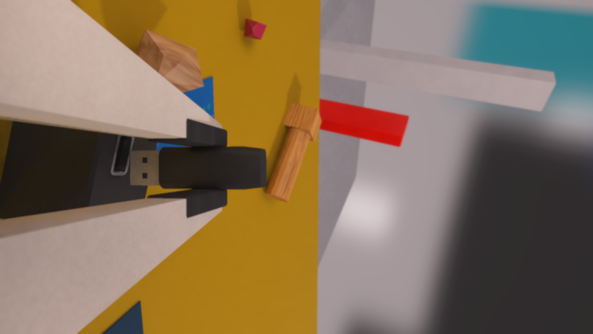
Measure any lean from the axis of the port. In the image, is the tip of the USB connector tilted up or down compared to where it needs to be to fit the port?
down

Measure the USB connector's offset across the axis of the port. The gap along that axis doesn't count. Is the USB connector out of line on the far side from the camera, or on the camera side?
On the far side from the camera, 3.7 mm.

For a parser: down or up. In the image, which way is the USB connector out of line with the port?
down

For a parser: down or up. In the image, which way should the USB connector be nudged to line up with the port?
up

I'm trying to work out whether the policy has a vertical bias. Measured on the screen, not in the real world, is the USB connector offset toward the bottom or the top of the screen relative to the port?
Bottom

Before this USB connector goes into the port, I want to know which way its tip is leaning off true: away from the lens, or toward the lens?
Toward the lens

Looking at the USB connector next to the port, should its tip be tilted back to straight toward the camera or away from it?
Its tip should be tilted back away from the camera.
